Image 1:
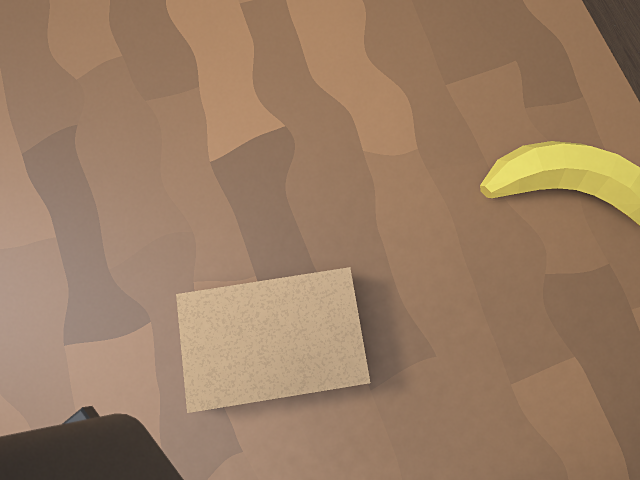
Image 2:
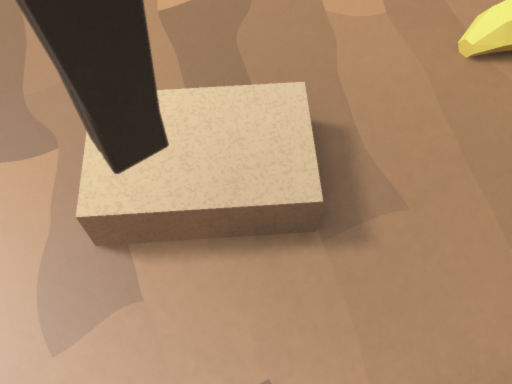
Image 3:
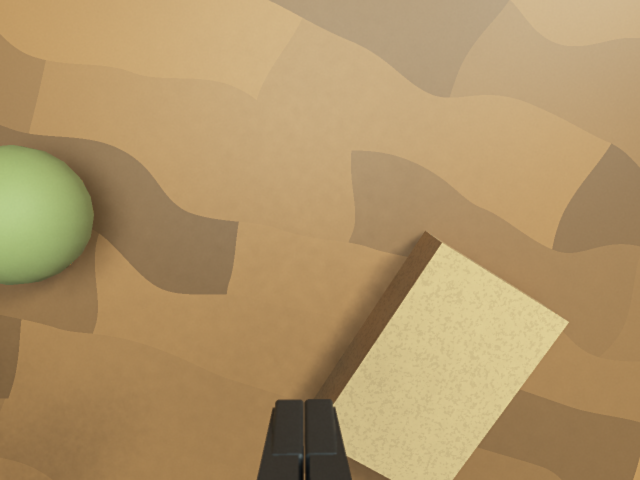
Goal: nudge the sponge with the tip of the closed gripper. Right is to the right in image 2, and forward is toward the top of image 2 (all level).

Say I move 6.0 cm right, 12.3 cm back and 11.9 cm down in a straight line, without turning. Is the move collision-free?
No.
